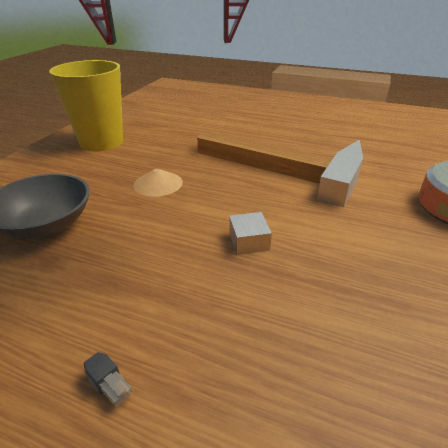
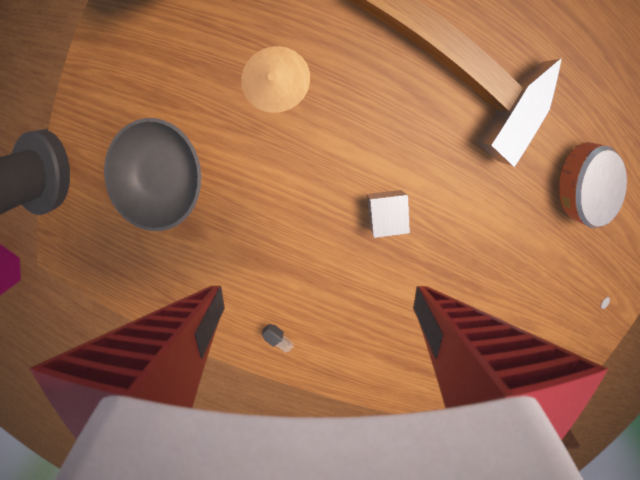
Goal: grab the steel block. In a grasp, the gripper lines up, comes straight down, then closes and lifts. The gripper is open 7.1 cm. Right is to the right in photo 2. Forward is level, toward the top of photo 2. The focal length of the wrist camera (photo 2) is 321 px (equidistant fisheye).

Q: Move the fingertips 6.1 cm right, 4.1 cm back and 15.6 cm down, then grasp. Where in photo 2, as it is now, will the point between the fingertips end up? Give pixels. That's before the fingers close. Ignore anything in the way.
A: (388, 243)

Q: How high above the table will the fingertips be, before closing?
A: 0.5 cm

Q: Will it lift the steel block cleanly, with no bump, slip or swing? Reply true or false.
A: false

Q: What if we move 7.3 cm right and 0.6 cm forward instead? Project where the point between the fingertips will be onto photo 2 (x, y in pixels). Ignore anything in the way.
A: (503, 279)

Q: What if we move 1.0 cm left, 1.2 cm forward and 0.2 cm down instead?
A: (290, 267)

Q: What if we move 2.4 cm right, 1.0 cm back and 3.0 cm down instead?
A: (370, 282)

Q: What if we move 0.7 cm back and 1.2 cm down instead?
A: (318, 299)

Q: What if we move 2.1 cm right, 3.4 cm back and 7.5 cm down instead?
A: (352, 281)

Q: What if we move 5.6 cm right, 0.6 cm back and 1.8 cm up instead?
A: (477, 335)

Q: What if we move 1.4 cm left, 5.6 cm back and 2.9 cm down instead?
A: (293, 358)

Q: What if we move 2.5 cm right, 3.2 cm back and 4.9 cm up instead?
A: (400, 463)
